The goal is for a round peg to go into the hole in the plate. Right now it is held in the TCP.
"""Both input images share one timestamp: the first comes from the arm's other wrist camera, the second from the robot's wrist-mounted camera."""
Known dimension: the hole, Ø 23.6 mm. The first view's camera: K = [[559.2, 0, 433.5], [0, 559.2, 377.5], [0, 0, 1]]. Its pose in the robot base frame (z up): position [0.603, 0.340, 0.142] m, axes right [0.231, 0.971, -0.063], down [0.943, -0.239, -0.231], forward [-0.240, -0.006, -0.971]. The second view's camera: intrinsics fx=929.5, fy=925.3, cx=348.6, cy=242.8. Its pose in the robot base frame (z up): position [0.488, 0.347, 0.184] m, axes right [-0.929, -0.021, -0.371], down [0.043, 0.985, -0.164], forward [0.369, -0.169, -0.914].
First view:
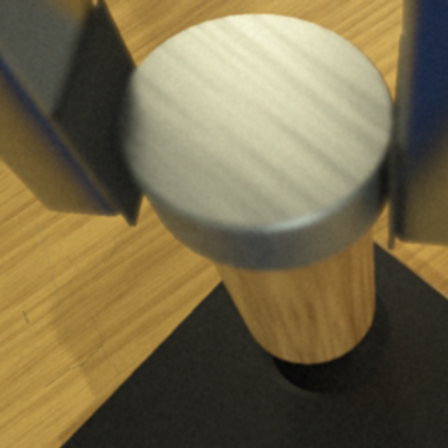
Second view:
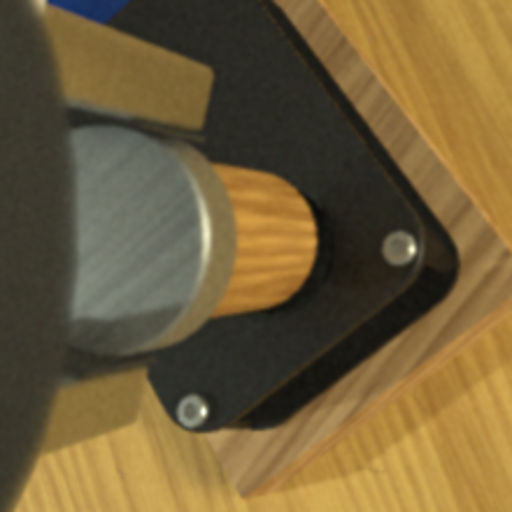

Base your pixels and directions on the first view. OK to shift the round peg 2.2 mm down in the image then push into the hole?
No. Tilt the round peg's tail end 9° left and 6° down in the image, pivoting on its tip. Then make that move, and guide it straight in.
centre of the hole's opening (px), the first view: [324, 334]
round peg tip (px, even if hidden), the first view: [311, 308]
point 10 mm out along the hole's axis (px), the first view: [310, 317]
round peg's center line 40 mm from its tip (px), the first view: [270, 156]
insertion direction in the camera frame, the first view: [0.06, 0.23, 0.97]
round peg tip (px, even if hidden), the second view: [256, 240]
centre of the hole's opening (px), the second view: [268, 247]
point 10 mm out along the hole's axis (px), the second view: [241, 238]
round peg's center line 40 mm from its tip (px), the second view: [130, 239]
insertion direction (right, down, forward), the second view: [0.37, 0.16, 0.91]
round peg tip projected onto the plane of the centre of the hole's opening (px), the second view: [279, 248]
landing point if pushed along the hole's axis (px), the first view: [323, 323]
